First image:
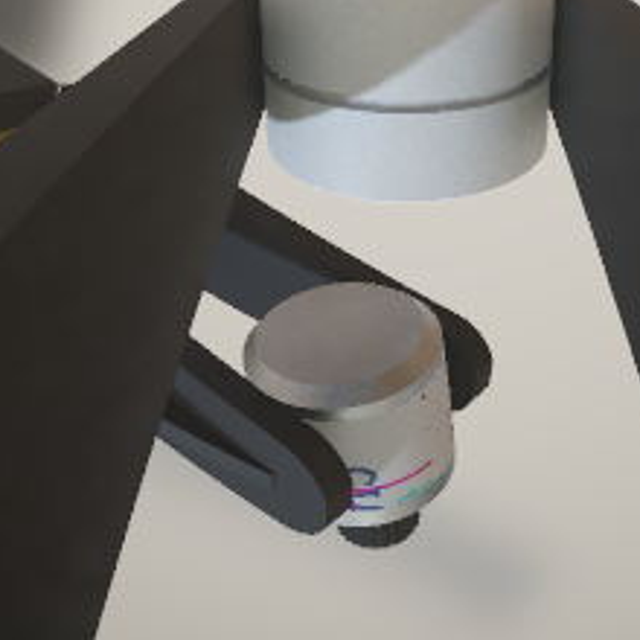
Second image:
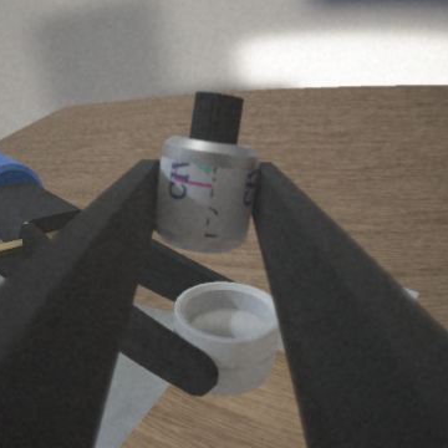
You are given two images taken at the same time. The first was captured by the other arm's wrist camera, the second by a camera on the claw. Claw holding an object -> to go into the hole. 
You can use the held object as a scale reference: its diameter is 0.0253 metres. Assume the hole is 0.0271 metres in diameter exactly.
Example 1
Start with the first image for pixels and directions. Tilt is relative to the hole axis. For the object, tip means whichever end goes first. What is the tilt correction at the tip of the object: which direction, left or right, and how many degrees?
Right, 6°

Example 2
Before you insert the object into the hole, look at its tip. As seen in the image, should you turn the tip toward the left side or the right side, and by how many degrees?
The right side, 6 degrees

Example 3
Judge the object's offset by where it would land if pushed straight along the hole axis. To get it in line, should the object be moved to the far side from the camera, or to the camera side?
To the far side from the camera, 7 mm.
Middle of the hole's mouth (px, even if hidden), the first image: x=407, y=138
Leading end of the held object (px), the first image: x=339, y=330
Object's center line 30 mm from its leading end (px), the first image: x=370, y=483
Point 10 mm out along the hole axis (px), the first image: x=407, y=210
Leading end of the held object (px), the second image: x=199, y=238
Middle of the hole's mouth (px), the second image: x=229, y=307
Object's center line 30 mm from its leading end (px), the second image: x=215, y=128
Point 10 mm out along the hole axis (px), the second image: x=232, y=280
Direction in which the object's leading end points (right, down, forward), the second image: [-0.14, 0.99, 0.06]
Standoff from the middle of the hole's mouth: 24 mm
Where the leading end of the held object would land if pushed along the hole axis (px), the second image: x=193, y=310
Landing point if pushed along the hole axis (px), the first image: x=331, y=163

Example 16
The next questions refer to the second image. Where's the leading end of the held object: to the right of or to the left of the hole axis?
Left

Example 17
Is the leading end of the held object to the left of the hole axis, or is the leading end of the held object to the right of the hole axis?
Left

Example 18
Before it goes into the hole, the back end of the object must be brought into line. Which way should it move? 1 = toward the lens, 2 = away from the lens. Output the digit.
1

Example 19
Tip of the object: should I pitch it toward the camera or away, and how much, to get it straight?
Away, 5°

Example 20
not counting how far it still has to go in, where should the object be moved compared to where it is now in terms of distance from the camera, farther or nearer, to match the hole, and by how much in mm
farther, 3 mm

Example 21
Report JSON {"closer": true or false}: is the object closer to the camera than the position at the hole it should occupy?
{"closer": true}
